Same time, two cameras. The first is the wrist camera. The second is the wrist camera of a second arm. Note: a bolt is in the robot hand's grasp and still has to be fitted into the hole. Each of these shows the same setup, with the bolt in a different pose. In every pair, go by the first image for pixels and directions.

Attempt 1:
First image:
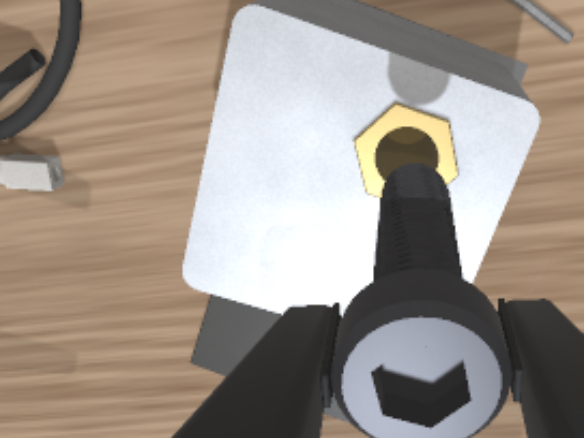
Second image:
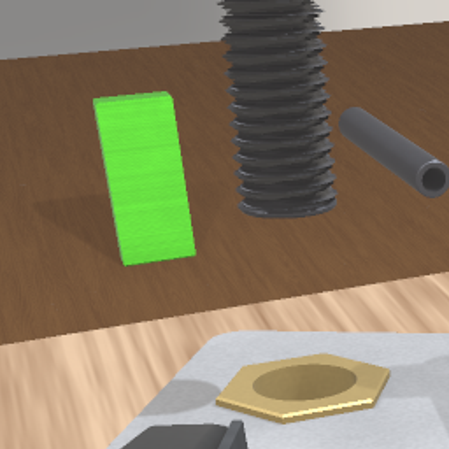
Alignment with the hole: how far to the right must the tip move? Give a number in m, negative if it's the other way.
-0.0019
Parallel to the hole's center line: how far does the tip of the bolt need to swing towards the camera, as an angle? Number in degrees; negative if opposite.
0.0
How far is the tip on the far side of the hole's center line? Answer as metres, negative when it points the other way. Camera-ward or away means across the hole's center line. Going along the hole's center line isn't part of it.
0.0000

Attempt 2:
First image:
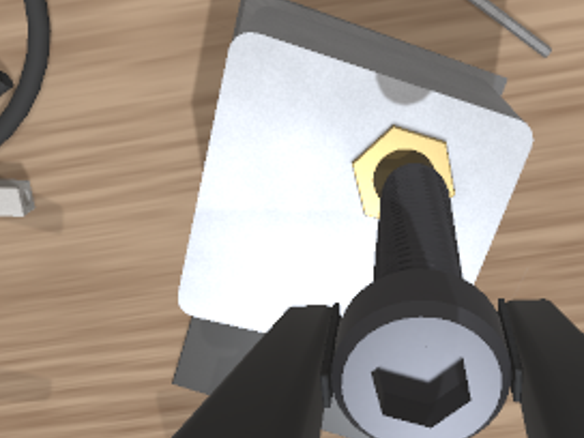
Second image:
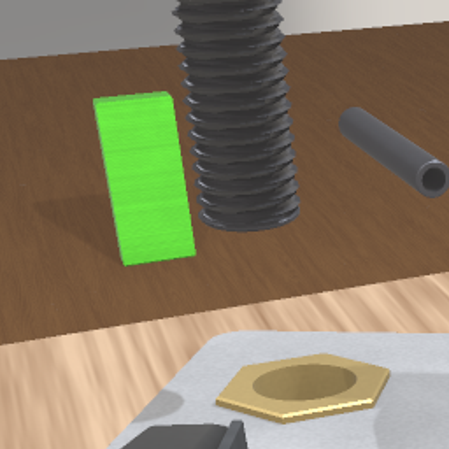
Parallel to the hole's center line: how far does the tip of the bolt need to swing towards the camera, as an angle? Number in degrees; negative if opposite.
2.2
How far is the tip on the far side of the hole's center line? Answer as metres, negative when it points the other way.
-0.0060
